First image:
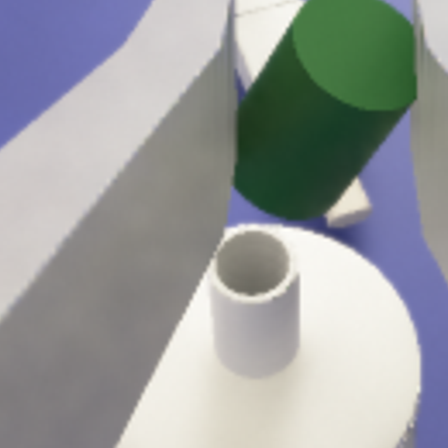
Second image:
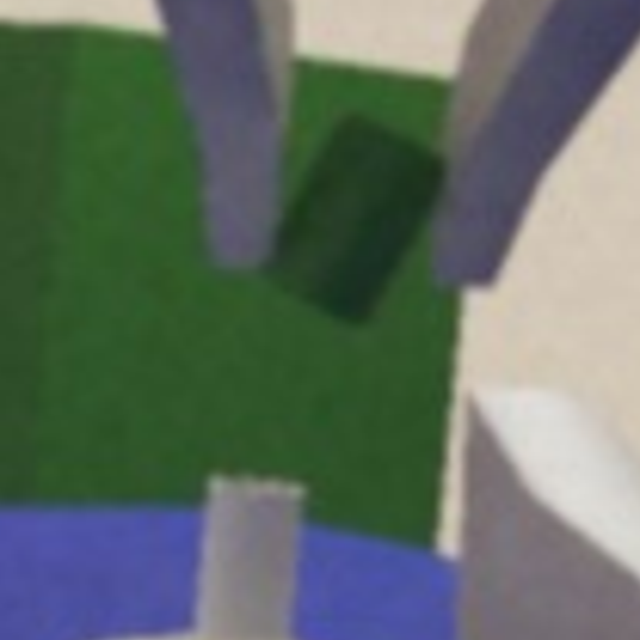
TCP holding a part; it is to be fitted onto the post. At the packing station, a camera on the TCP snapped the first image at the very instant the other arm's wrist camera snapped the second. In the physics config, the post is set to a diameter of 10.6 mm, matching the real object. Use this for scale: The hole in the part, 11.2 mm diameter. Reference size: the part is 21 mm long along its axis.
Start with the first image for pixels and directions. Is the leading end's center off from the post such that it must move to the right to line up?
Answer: No
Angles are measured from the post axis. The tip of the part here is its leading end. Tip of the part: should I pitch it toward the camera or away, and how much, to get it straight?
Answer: Toward, 3.1°
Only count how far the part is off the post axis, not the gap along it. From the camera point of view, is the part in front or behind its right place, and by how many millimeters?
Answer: In front, 1.3 mm
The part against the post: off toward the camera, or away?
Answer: toward the camera
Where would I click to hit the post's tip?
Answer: (252, 262)
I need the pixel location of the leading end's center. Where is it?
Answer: (283, 161)
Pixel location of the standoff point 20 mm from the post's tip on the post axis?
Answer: (246, 160)
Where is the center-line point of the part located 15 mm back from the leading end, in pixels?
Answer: (337, 83)
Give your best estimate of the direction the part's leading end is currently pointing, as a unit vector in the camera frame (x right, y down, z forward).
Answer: [-0.38, 0.62, 0.69]
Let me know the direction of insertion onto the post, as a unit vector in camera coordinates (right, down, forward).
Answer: [0.00, 0.69, 0.73]
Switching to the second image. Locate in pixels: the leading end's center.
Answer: (310, 302)
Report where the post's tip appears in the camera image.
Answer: (257, 484)
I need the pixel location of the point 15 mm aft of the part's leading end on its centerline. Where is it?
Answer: (373, 184)
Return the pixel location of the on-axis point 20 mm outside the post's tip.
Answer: (274, 310)
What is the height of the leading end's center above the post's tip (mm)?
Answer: 21.3
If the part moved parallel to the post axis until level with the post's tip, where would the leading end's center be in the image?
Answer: (291, 489)
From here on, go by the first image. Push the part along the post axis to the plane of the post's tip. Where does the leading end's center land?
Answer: (286, 270)
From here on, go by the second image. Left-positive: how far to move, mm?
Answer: 3.9 mm
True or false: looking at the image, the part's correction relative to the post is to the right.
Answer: False
